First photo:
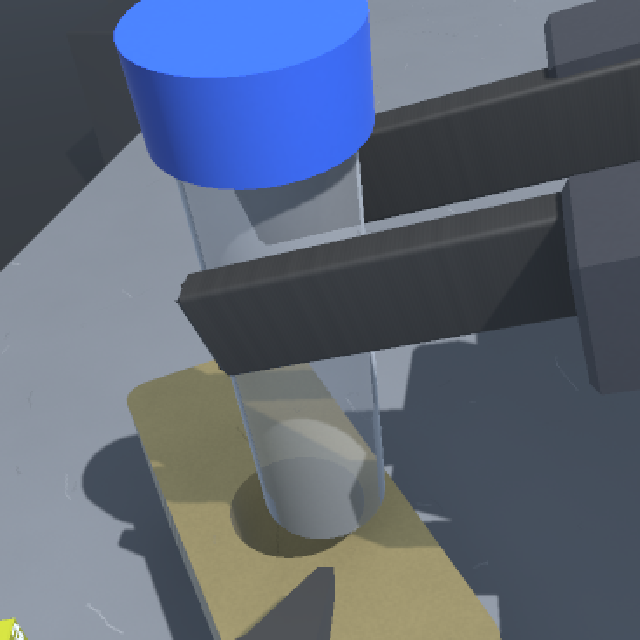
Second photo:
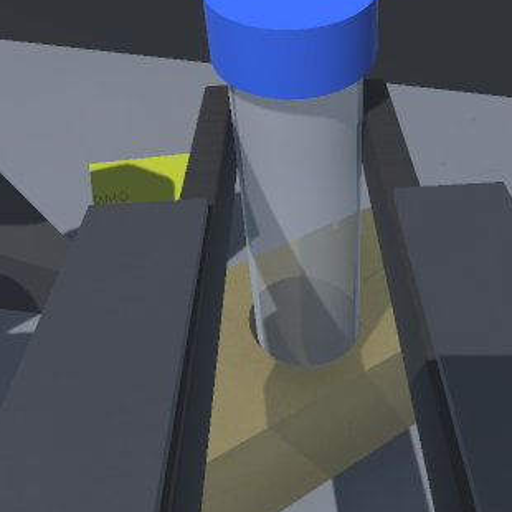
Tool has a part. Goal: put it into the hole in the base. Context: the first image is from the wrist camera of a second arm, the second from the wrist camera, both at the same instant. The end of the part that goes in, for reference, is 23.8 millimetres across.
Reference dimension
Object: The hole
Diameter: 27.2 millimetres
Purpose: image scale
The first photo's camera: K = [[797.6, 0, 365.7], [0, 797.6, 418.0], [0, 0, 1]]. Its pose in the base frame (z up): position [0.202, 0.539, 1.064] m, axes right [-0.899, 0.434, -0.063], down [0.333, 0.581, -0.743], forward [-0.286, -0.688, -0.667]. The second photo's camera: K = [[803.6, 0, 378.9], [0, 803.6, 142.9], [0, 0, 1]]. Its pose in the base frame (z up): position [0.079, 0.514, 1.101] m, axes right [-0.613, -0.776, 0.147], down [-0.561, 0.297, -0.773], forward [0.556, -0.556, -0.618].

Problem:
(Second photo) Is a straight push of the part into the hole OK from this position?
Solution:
Not yet. Swing the part's top 7° to the right, pivoting on its tip. Shift the part 6.1 mm further from the camera. Then slide it straight in.
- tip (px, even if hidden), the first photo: (325, 490)
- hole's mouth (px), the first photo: (297, 504)
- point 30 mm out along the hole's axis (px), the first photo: (276, 390)
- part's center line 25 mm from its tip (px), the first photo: (310, 406)
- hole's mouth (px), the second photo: (305, 318)
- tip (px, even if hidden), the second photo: (308, 328)
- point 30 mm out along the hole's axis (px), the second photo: (317, 231)
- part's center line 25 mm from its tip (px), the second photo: (304, 256)
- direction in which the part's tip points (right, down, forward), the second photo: [-0.03, 0.77, 0.64]
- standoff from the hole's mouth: 4.2 mm
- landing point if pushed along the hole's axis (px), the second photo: (306, 339)
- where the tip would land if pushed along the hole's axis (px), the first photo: (327, 504)
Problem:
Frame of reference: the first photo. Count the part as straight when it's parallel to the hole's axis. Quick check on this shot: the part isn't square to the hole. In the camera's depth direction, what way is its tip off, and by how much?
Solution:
Away from the camera, 7°
